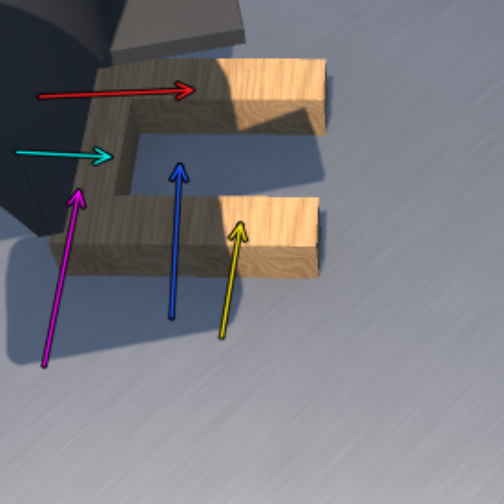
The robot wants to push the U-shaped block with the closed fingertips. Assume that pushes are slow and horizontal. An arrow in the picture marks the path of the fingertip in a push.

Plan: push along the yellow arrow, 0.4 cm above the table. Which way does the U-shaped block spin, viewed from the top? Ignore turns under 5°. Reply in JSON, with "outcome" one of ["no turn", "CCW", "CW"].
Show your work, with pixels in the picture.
The push goes from (221, 337) to (240, 224).
In the picture, it goes mostly up.
The center of mass is at (179, 163). Projected to the push's height, it's at (181, 173).
The push's line passes right of the center of mass.
Pushing up, right of the center of mass, turns it counterclockwise.
Answer: {"outcome": "CCW"}
